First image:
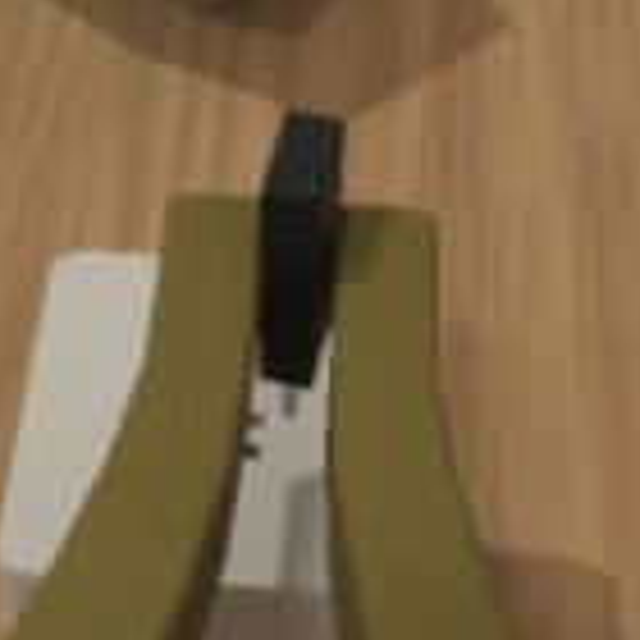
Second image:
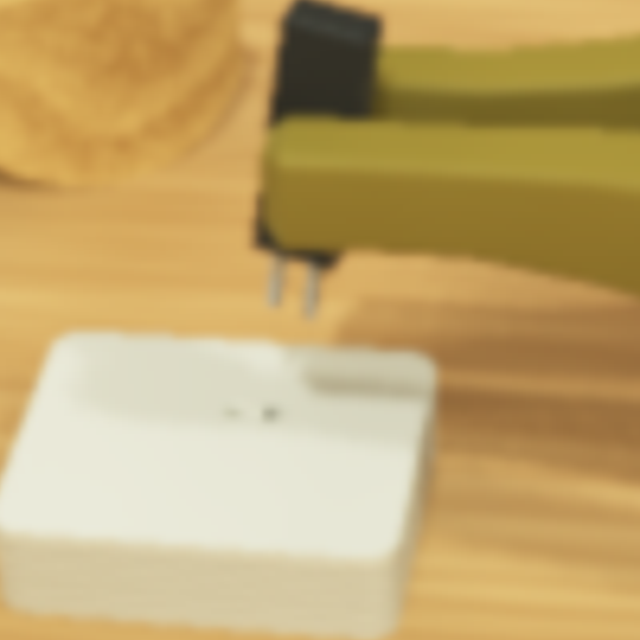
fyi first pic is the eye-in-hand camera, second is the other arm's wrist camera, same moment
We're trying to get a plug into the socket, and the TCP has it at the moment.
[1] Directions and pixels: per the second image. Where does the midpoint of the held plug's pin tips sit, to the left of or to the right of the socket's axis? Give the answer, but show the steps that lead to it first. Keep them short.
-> Leading end at [291, 309], socket at [253, 410]
Gap along the axis ≈ 9.5 mm
Pushed straight in, it lands at [295, 392]
Its miss has a component of 43.1 px to the right
Scale that way ≈ 10.67 px/mm
Offset = 43.1 / 10.67 = 4.0 mm
Final answer: Right
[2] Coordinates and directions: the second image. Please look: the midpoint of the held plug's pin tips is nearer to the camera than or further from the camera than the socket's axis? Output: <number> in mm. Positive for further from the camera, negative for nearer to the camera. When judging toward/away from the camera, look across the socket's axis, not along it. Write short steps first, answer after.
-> The second image: leading end at [291, 309], socket at [253, 410]
The first image: leading end at [294, 393], socket at [253, 434]
Let g be the gap along the axis, d the offset away from the second image's camera, and s the offset to the right in the second image
s ≈ 4.0 mm
In the second image it looks 9.1 mm out along the axis: 0.8 g + 0.6 d - 0.01 s = 9.1
In the first image it looks 3.1 mm across the axis (right is positive): 0.98 d + 0.17 s = 3.1
Solving: g = 9.6 mm, d = 2.5 mm
Final answer: 2.5
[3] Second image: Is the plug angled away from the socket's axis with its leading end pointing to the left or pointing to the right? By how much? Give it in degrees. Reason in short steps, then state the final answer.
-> Leading end at [291, 309]
30 mm back along its center line: [330, 31]
If it were straight, that would be at [278, 21]
The difference has a component of 52.0 px to the right
At about 11.7 px/mm, that's 52.0 / 11.7 = 4.4 mm
Its back end leans asin(4.4 / 30) = 8° that way, so its leading end points to the left
Final answer: Left, 8°
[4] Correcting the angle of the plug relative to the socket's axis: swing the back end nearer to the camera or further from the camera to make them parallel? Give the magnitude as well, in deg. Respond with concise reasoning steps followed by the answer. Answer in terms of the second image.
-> If it were straight, the plug would be seen about 55° from end-on
It's seen about 53° from end-on
Its back end leans 55 - 53 = 2° nearer to the camera, so its leading end points further from the camera
Final answer: Further, 2°
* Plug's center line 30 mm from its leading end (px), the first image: [303, 167]
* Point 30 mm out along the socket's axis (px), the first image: [270, 181]
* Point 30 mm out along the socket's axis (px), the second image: [237, 134]
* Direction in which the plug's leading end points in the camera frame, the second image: [-0.10, 0.73, 0.68]
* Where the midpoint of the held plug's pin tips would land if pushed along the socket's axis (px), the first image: [288, 467]
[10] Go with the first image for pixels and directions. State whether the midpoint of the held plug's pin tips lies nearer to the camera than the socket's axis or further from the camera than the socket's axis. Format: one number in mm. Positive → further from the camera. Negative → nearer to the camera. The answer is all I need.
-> -3.5
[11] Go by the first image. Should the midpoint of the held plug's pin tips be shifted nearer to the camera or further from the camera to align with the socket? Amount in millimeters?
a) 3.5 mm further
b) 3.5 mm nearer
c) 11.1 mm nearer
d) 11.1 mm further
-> a
